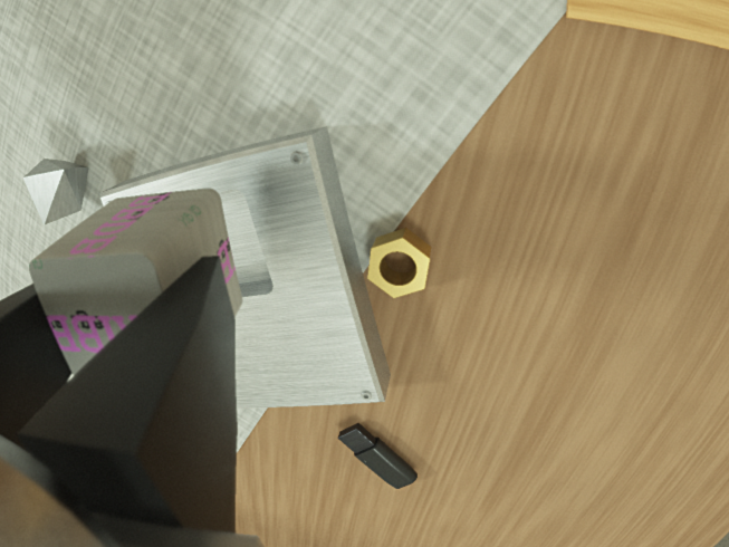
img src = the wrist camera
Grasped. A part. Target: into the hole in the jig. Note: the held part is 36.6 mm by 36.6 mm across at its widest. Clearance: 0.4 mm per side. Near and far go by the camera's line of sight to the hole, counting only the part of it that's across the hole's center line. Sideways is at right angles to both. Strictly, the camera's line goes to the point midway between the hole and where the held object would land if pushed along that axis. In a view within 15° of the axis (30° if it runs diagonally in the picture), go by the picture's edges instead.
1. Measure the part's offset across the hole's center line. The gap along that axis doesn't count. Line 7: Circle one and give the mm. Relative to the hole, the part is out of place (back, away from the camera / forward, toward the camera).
Forward, toward the camera, 8.3 mm
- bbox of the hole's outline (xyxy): [154, 187, 276, 303]
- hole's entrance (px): [212, 250]
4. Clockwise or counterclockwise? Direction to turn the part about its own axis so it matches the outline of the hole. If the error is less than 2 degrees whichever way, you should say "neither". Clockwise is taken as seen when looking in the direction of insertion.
counterclockwise
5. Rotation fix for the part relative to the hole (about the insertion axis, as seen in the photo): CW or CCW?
CCW
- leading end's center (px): [174, 254]
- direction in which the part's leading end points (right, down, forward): [-0.08, -0.45, 0.89]
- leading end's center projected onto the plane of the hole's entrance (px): [215, 221]
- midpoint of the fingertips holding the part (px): [149, 289]
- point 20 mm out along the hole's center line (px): [183, 276]
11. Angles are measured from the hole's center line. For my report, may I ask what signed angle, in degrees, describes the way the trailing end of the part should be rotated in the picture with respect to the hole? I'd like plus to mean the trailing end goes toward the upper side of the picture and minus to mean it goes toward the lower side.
+5°
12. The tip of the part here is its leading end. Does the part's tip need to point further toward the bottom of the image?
Yes
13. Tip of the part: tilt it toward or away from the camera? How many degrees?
Toward, 5°
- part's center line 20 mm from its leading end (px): [143, 289]
